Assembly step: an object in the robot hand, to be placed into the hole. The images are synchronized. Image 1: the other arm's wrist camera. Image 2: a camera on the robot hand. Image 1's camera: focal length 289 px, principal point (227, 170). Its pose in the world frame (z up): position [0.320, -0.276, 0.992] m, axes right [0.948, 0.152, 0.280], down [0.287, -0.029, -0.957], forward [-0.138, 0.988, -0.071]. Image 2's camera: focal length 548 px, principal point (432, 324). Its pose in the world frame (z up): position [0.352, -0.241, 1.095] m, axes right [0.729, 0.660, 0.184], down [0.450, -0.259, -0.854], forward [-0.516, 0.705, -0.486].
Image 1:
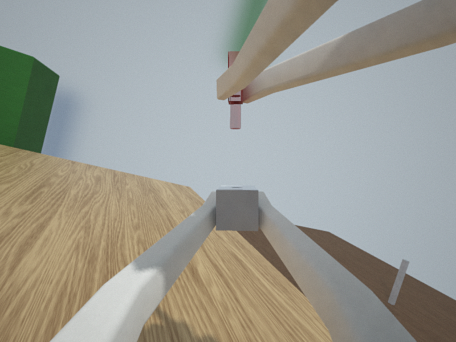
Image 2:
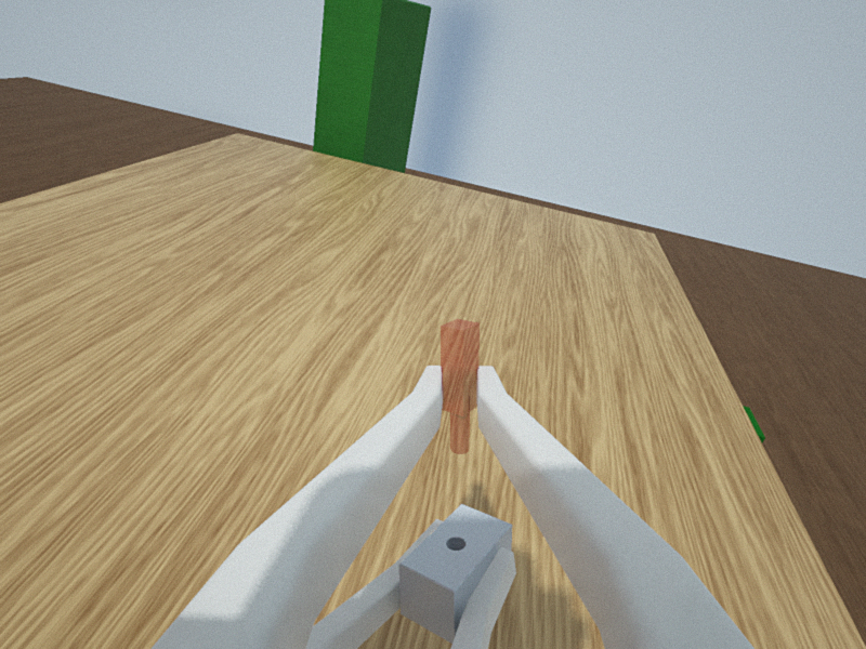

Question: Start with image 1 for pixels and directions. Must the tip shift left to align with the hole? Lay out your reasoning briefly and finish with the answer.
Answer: Tip at (235, 128), hole at (236, 187)
Gap along the axis ≈ 26.1 mm
Pushed straight in, it lands at (235, 187)
Its miss has a component of 1.5 px left
Scale that way ≈ 2.26 px/mm
Offset = 1.5 / 2.26 = 0.7 mm
Final answer: No
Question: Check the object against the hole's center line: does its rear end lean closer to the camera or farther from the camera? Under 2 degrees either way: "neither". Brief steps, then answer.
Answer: If it were straight, the object would be seen about 98° from end-on
It's seen about 98° from end-on
Its rear end leans 98 - 98 = 0°
Final answer: neither
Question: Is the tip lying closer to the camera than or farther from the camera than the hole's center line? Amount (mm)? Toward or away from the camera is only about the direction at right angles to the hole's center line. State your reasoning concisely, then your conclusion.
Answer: Image 1: tip at (235, 128), hole at (236, 187)
Image 2: tip at (459, 449), hole at (455, 543)
Let g be the gap along the axis, d the offset away from image 1's camera, and s the offset to the right in image 1
s ≈ -0.6 mm
In image 1 it looks 26.3 mm out along the axis: 1.0 g + 0.06 d = 26.3
In image 2 it looks 1.0 mm across the axis (right is positive): 0.53 d + 0.85 s = 1.0
Solving: g = 26.1 mm, d = 2.8 mm
Final answer: Farther, 2.8 mm
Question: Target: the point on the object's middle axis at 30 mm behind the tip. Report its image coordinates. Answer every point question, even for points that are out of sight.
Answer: (235, 61)
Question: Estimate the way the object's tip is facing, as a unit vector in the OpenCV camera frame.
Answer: [0.00, 1.00, 0.00]
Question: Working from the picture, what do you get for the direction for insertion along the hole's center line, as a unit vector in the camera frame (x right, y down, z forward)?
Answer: [0.00, 1.00, 0.00]
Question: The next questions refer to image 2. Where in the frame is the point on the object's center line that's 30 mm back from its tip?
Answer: (460, 337)
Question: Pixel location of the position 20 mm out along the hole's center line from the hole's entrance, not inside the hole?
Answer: (455, 477)
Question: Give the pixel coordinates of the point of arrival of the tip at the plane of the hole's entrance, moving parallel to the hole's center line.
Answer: (459, 536)
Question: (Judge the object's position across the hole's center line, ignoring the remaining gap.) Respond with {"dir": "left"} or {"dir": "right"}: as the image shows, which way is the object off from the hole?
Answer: {"dir": "right"}
